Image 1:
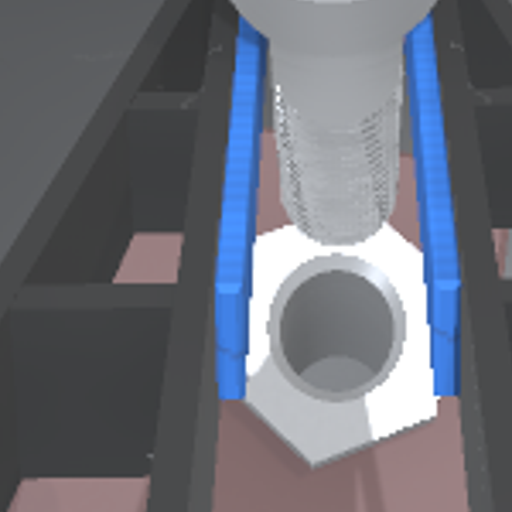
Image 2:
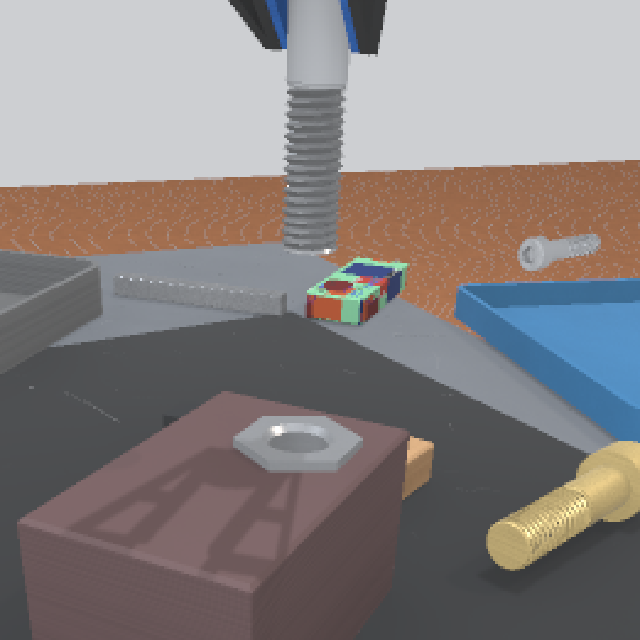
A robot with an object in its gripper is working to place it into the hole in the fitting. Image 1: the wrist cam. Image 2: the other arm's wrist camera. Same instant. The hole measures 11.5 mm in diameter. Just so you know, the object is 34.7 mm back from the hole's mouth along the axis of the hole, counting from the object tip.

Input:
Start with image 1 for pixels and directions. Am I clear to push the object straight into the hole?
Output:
Yes. It's lined up and straight, so guide it straight in.
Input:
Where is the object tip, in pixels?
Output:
[339, 190]
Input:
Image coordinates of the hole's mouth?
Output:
[336, 325]
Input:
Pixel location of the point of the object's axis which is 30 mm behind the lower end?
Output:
[336, 29]
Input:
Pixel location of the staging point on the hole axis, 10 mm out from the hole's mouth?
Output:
[336, 291]
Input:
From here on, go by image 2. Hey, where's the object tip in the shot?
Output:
[309, 249]
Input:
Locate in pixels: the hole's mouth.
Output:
[298, 437]
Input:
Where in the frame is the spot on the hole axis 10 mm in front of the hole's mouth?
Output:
[300, 387]
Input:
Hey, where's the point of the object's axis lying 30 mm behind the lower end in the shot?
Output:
[318, 46]
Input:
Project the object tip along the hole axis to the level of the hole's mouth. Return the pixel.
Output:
[300, 437]
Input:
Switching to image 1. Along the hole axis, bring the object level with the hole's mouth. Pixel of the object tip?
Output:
[340, 324]
